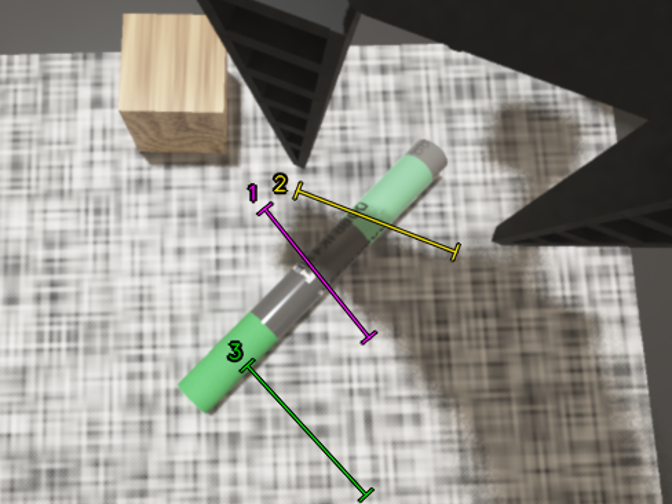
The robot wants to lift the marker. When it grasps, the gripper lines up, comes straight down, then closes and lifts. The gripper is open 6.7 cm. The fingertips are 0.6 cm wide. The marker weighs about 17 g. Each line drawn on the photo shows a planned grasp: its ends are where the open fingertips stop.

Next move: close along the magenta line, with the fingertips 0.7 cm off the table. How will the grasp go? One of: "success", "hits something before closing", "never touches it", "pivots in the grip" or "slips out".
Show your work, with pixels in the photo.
Open fingertips: (264, 208) and (369, 337)
Way in: clear.
The fingers overlap it by 0.9 cm from their tips.
Width at the pads: 1.6 cm
Once gripped, the pads press on it about 5° from head-on.
Weight: about 17 g
Center of mass: (314, 273), 0.1 cm horizontally from the middle of where it's gripped
The pads can hold that.
Answer: success
